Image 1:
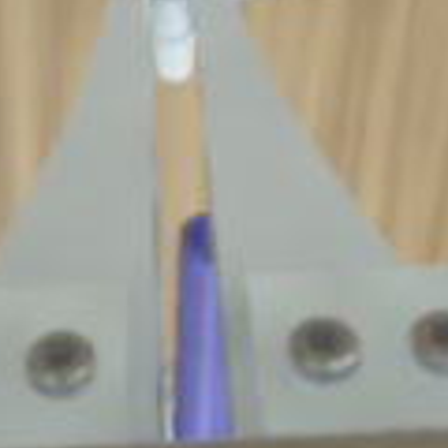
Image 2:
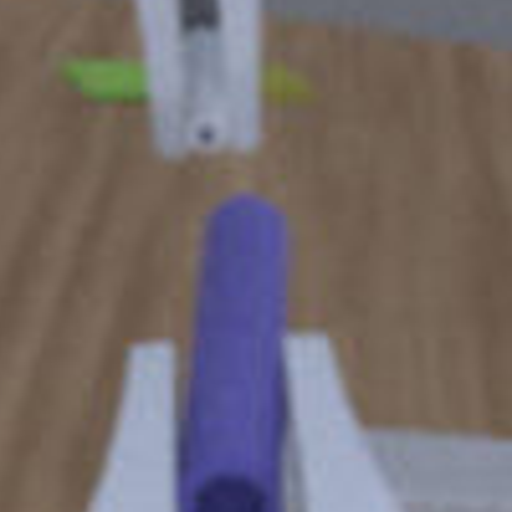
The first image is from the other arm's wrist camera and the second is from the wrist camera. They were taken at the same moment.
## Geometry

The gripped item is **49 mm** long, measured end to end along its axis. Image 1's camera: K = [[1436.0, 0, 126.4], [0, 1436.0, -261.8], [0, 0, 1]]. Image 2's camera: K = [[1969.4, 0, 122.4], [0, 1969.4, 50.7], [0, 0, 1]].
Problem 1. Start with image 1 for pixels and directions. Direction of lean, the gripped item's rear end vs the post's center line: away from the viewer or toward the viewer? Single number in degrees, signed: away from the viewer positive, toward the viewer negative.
-2
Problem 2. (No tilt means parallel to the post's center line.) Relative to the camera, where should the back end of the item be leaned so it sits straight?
Away from the camera
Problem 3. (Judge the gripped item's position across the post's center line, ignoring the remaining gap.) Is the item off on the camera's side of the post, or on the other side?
the camera's side
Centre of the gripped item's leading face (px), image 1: [210, 236]
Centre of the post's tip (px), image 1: [174, 68]
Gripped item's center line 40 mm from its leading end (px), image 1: [201, 418]
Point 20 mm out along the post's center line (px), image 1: [181, 177]
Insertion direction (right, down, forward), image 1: [-0.06, -0.83, -0.56]
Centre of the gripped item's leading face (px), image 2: [246, 232]
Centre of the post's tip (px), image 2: [207, 135]
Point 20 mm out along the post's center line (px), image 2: [211, 212]
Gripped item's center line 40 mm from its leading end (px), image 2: [233, 443]
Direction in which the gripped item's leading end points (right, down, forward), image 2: [0.09, -0.34, 0.94]
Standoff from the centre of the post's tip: 29.3 mm
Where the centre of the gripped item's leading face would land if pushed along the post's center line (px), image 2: [235, 117]
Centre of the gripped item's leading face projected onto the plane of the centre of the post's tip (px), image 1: [203, 79]
